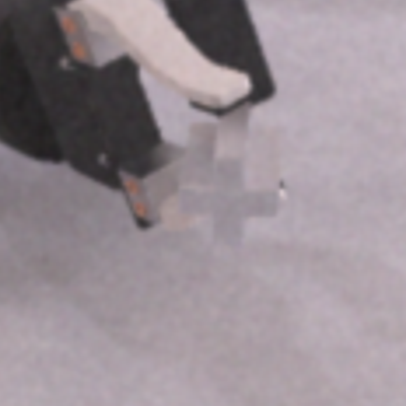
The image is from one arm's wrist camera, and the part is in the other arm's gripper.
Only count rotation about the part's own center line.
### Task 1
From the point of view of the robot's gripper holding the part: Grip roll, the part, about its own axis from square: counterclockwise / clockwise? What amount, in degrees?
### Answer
18° counterclockwise

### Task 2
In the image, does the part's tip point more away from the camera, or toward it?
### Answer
toward
